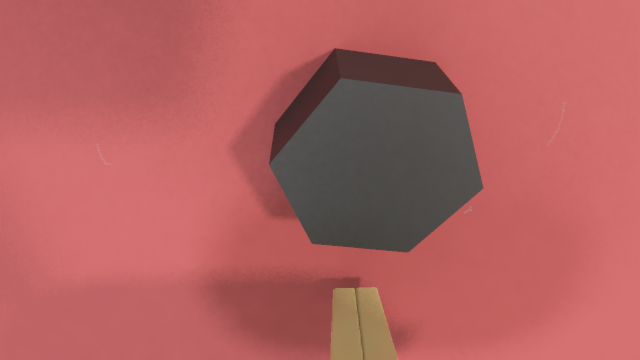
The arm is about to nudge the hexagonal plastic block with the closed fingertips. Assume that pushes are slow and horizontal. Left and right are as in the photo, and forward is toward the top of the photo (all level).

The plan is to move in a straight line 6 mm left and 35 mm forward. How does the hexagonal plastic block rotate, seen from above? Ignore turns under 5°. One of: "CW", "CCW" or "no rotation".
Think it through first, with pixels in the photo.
The push goes from (354, 301) to (332, 187).
In the photo, it goes mostly up.
The center of mass is at (372, 154). Projected to the push's height, it's at (371, 147).
The push's line passes left of the center of mass.
Pushing up, left of the center of mass, turns it clockwise.
Answer: CW

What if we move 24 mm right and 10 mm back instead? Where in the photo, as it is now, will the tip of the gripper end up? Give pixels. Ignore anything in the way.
(439, 324)

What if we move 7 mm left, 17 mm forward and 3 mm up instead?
(328, 261)
